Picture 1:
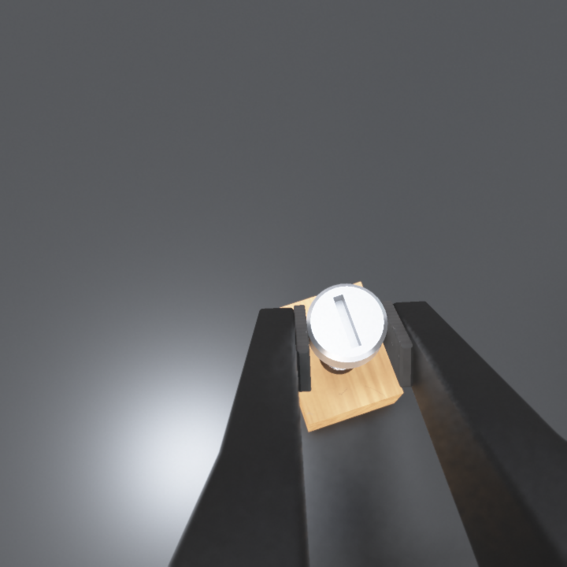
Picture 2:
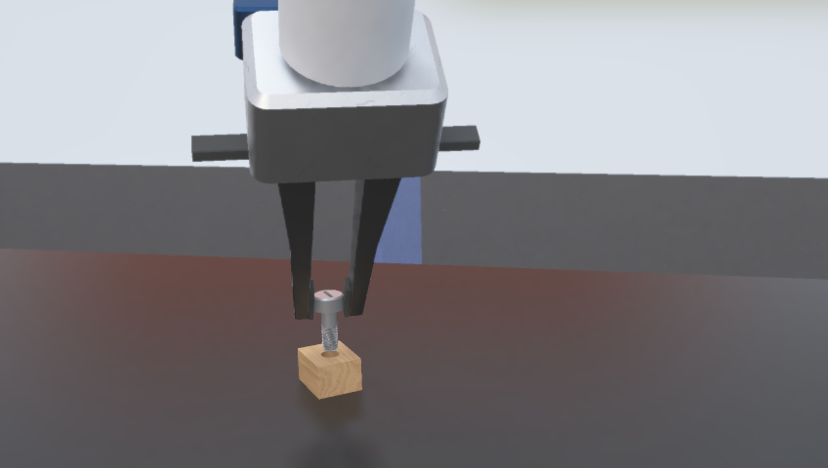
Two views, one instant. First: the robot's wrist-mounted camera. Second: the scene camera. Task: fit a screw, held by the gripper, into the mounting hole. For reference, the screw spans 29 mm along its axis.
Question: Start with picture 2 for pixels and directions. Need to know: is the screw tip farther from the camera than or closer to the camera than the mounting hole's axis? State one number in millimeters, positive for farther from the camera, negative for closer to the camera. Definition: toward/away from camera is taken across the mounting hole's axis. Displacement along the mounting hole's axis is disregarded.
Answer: -0.4

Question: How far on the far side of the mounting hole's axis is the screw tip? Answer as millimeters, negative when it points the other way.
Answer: -0.4

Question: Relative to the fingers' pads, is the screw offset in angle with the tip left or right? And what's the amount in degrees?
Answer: right, 1°
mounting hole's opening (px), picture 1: x=338, y=354
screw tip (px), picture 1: x=340, y=353
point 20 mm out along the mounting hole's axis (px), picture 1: x=343, y=333
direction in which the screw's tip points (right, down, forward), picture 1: [0.03, 0.31, 0.95]
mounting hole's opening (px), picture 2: x=330, y=354
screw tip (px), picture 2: x=330, y=348
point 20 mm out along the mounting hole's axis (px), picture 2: x=328, y=316
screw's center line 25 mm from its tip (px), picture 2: x=328, y=301
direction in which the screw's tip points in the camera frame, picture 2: [0.02, 0.97, 0.26]
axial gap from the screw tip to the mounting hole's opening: 3.0 mm
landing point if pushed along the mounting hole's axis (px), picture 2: x=330, y=354
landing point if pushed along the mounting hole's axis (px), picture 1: x=339, y=356

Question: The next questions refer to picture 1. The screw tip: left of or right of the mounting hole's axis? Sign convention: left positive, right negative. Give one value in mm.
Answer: -0.1

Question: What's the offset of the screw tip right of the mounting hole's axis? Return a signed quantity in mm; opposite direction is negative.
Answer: +0.1
